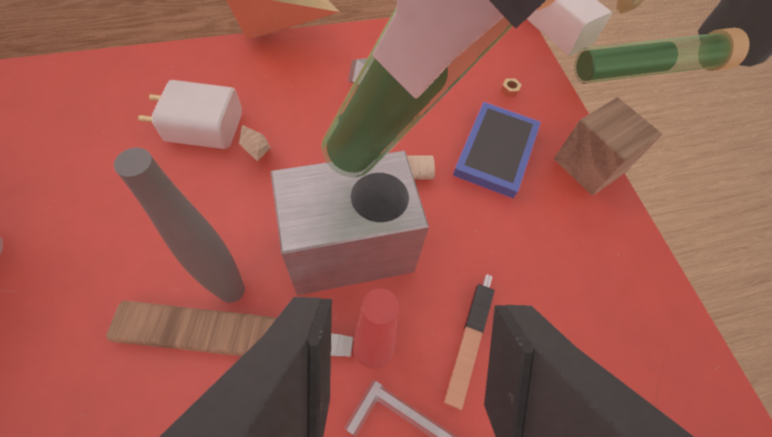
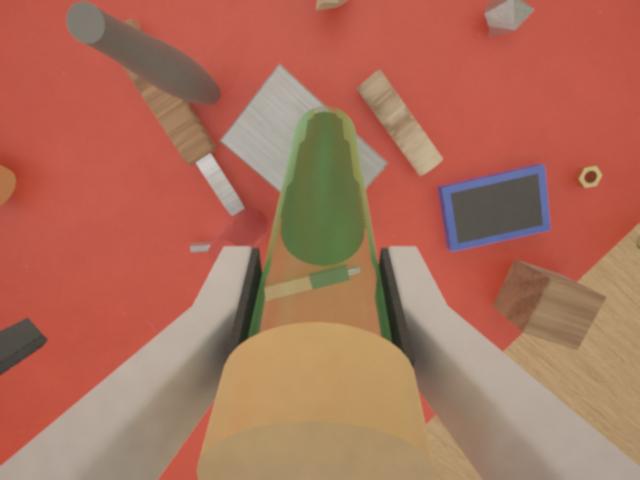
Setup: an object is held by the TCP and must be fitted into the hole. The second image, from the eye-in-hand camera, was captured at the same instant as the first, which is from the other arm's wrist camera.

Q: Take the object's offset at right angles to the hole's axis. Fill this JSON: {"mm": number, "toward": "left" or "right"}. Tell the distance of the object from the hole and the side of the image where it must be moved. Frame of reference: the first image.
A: {"mm": 15.2, "toward": "right"}

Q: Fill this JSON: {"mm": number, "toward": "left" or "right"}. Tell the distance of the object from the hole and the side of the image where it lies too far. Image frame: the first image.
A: {"mm": 15.2, "toward": "left"}

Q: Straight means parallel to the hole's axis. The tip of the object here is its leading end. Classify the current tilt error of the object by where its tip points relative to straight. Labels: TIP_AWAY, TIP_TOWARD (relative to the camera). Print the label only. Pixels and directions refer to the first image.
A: TIP_AWAY

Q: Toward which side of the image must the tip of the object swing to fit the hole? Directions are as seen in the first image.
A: Right

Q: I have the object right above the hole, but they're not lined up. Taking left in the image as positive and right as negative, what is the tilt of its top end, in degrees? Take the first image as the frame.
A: -17°

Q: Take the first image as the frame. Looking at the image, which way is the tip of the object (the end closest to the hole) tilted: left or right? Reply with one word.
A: left

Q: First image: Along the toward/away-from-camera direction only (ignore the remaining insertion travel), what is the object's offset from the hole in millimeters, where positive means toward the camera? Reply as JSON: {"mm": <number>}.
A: {"mm": -10.6}
